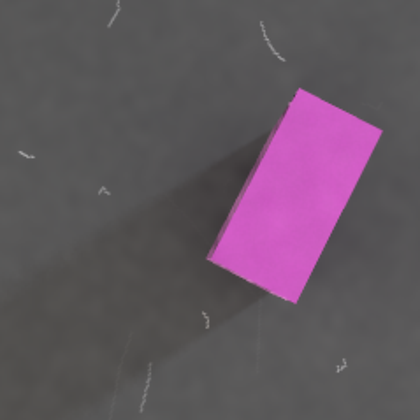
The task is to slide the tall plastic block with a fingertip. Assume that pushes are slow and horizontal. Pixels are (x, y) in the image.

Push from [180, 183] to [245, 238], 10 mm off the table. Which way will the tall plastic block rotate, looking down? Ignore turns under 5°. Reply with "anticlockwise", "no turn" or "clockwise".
anticlockwise
